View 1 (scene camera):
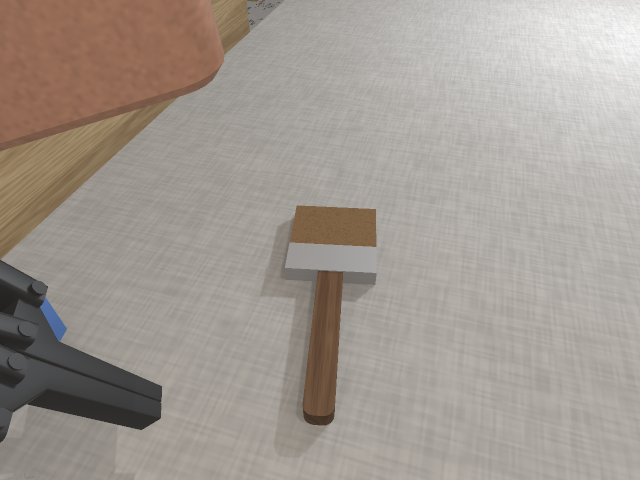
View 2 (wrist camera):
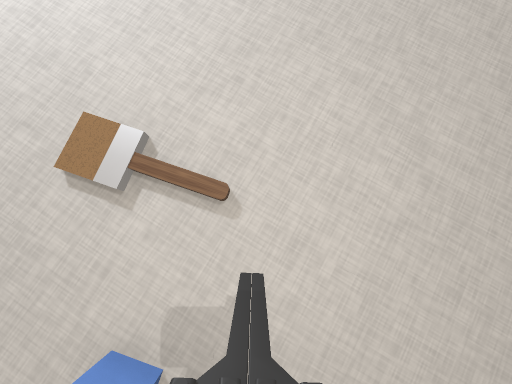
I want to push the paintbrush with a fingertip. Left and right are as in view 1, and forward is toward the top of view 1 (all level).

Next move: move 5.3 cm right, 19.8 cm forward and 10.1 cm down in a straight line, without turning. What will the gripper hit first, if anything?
The paintbrush
